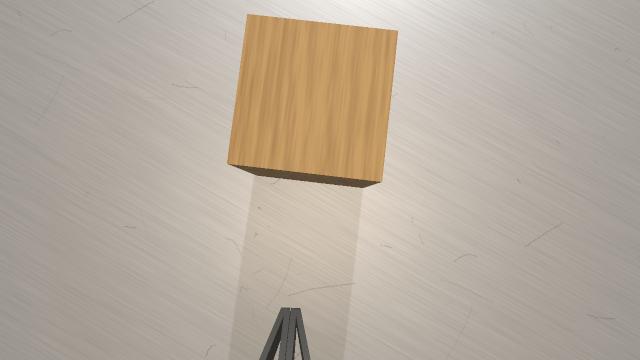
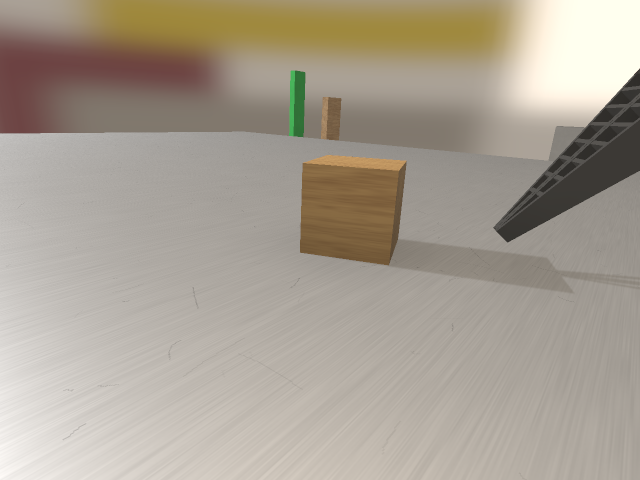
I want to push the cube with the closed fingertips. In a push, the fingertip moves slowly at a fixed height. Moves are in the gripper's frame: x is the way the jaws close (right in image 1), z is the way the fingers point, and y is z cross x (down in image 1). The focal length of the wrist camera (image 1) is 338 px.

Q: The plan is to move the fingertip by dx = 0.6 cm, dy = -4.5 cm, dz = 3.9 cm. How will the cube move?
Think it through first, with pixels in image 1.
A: The push goes from (291, 313) to (311, 149).
In image 1, it goes mostly up.
The center of mass is at (315, 115). Projected to the push's height, it's at (315, 120).
The push's line passes through the center of mass.
Pushing up, through the center of mass, slides it with almost no turn.
Answer: It slides along with almost no turn.

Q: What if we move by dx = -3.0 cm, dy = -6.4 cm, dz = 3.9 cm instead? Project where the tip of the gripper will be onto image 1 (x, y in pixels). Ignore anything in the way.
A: (205, 98)
